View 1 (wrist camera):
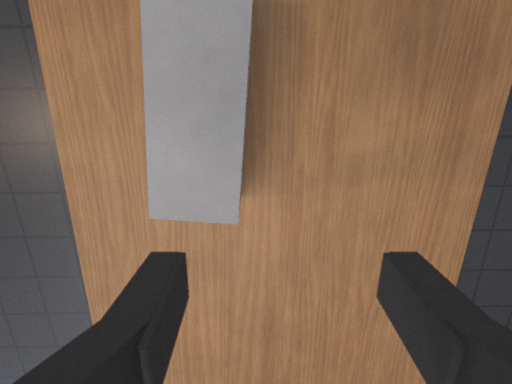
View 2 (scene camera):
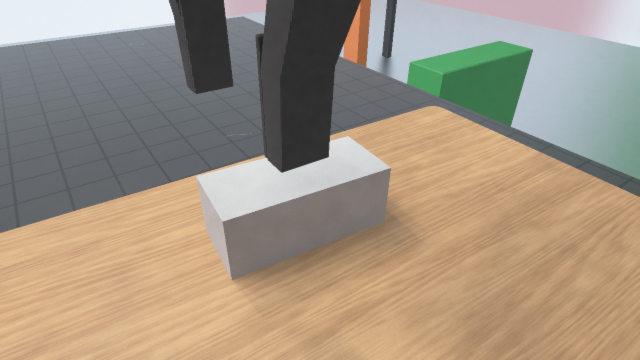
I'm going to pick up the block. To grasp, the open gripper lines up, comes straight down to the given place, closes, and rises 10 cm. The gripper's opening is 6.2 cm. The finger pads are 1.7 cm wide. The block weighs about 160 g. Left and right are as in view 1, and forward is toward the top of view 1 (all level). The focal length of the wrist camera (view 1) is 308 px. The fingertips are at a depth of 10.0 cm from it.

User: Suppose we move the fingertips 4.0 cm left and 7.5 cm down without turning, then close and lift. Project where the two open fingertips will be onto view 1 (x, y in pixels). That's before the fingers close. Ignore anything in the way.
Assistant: (143, 194) and (255, 194)

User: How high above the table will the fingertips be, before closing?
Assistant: 2.3 cm

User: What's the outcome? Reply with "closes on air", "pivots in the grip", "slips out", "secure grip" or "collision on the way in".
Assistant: secure grip

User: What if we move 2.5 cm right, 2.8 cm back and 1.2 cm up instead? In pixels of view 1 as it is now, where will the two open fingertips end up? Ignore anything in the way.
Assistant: (264, 372) and (459, 372)

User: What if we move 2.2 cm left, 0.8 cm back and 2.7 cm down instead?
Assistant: (148, 253) and (298, 253)

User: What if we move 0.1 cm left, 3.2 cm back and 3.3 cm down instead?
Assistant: (205, 292) and (340, 292)

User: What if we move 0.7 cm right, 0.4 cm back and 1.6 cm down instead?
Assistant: (216, 259) and (379, 259)

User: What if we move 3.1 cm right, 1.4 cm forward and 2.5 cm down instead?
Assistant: (279, 205) and (439, 205)

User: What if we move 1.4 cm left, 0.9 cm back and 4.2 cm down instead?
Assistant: (176, 239) and (310, 239)
